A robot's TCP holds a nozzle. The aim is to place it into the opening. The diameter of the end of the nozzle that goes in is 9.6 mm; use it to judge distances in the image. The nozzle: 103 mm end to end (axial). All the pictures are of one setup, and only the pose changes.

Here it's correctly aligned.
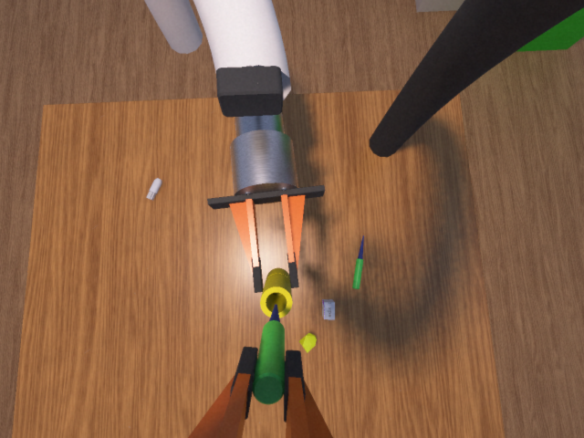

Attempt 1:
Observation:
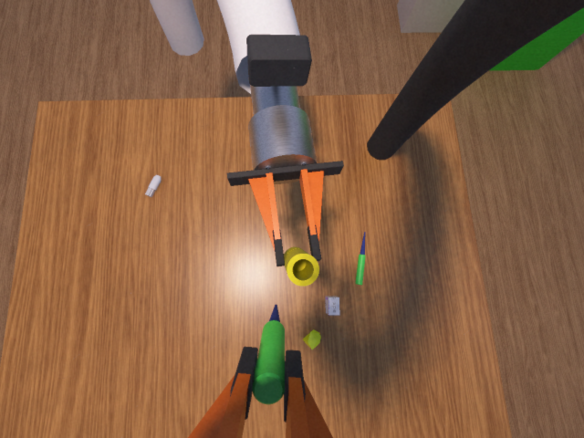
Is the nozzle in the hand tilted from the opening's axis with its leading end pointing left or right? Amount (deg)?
Right, 3°
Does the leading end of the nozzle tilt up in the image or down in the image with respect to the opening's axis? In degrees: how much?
Up, 3°
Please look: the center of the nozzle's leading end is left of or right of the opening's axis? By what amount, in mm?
Left, 21.1 mm
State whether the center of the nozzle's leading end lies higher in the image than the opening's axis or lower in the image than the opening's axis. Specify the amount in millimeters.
Lower, 26.9 mm

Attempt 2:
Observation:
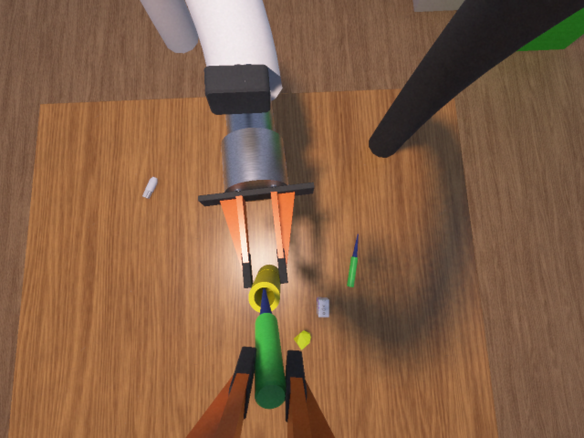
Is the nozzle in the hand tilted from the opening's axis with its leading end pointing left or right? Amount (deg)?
Left, 7°
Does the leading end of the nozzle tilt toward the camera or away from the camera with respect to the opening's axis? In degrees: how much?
Toward, 7°
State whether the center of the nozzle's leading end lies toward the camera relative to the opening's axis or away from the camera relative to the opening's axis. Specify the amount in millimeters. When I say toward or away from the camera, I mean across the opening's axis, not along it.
Toward, 9.4 mm

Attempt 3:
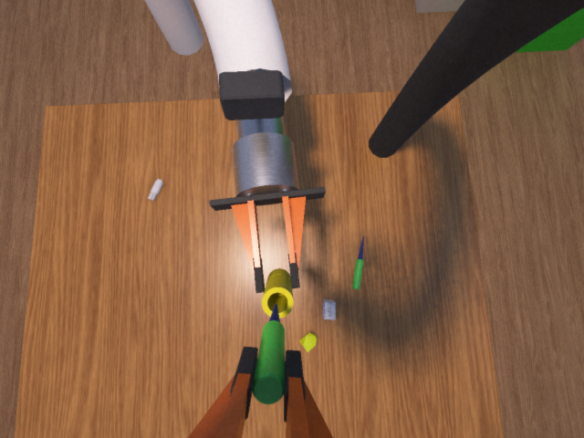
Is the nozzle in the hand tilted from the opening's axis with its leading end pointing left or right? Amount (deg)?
0°
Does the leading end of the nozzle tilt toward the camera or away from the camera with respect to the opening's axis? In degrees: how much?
0°
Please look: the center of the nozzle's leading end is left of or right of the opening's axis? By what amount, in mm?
Left, 1.1 mm
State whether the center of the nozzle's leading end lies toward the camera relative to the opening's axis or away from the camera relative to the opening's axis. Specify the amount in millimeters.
Toward, 1.3 mm

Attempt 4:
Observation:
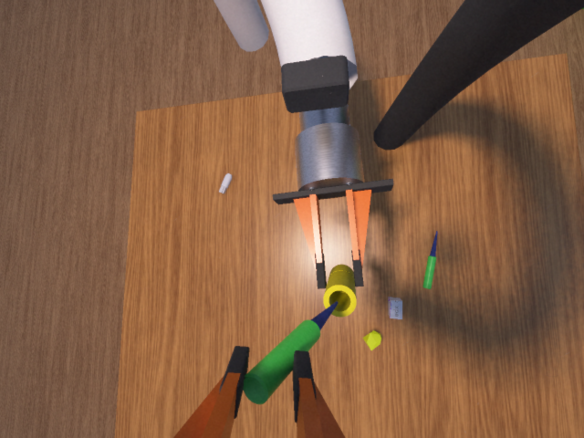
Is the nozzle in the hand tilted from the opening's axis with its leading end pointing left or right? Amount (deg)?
Right, 17°
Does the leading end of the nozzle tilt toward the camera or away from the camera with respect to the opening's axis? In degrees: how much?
Toward, 4°
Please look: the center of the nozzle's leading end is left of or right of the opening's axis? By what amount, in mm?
Left, 1.9 mm
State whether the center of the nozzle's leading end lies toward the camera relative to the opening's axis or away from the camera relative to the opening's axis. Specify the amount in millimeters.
Toward, 2.8 mm

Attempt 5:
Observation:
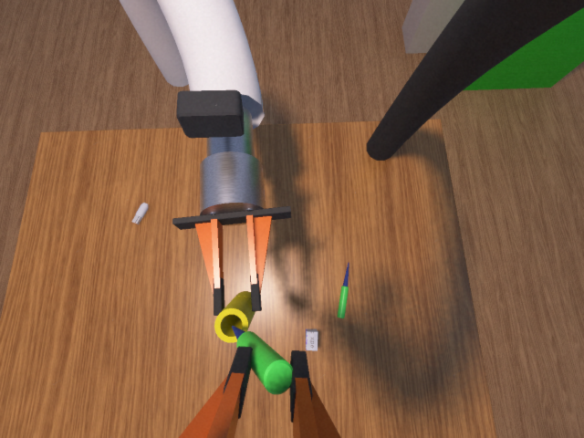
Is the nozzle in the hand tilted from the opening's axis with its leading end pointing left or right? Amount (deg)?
Left, 21°
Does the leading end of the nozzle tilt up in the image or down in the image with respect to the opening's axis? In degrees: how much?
Down, 4°
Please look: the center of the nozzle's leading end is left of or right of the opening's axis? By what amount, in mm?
Right, 1.9 mm
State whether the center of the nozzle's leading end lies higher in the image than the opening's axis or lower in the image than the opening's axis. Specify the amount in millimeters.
Lower, 0.1 mm

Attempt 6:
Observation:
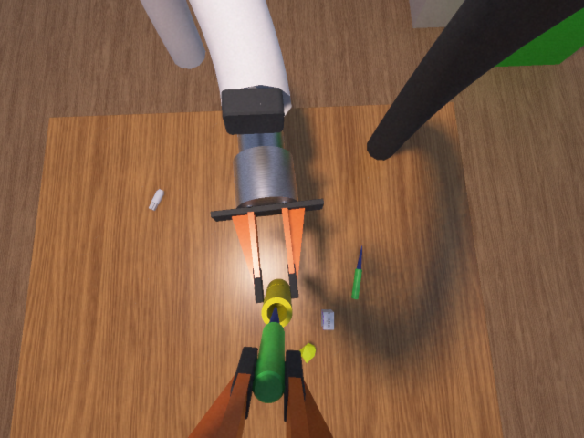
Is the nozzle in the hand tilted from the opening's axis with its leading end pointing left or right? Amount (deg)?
0°
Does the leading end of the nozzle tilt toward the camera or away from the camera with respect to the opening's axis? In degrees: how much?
0°
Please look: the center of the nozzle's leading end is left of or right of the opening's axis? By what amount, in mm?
Left, 1.2 mm
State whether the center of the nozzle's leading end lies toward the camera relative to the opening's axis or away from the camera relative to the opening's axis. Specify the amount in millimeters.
Toward, 7.9 mm

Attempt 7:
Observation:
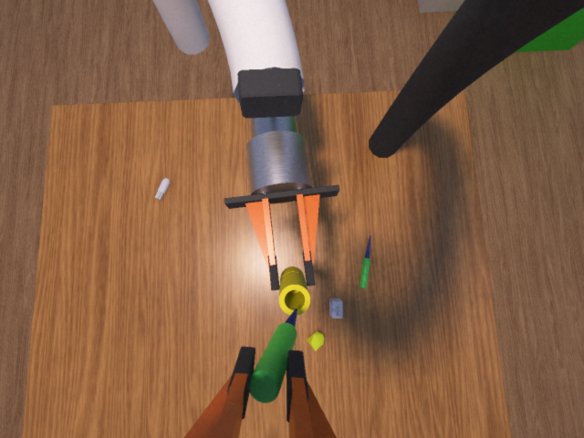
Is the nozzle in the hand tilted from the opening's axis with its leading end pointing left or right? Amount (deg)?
Right, 10°
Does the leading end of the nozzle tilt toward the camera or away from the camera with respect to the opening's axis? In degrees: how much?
Away, 3°
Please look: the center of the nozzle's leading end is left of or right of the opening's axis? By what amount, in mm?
Right, 0.3 mm
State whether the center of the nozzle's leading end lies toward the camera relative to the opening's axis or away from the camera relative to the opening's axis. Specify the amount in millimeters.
Away, 3.7 mm
